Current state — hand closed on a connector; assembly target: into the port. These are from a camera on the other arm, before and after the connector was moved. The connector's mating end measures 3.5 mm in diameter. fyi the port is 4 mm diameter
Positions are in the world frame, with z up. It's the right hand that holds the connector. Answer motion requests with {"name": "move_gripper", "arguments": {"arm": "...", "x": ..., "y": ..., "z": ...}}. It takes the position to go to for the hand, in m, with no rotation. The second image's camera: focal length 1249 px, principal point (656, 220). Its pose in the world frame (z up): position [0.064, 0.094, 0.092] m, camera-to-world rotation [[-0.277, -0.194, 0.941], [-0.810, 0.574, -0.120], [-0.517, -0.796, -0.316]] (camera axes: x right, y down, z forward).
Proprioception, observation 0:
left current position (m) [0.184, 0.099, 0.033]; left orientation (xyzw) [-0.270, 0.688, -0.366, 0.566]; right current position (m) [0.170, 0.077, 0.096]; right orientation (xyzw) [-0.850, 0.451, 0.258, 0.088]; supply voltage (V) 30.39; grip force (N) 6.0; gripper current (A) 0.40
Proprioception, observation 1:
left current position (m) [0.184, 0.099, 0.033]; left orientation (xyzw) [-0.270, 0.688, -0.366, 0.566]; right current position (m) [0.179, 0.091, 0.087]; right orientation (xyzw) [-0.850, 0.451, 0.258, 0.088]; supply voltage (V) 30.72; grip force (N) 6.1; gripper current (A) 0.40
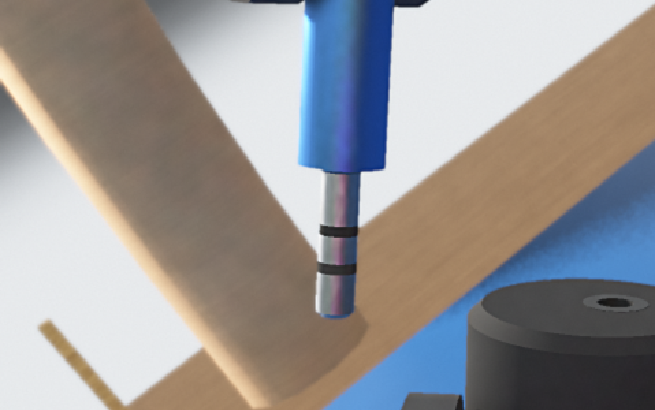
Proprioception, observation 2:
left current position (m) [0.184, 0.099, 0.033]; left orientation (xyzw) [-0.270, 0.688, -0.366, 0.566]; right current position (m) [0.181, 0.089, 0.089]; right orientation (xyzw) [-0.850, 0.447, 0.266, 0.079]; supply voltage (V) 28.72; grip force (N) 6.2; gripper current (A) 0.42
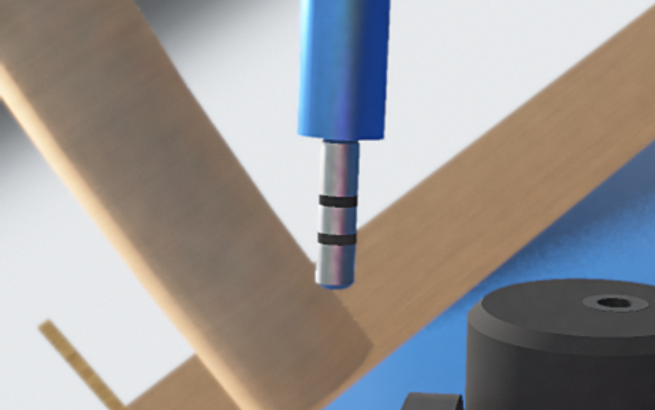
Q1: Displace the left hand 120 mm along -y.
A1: {"name": "move_gripper", "arguments": {"arm": "left", "x": 0.184, "y": -0.021, "z": 0.033}}

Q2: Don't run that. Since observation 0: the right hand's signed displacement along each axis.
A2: [0.011, 0.012, -0.007]
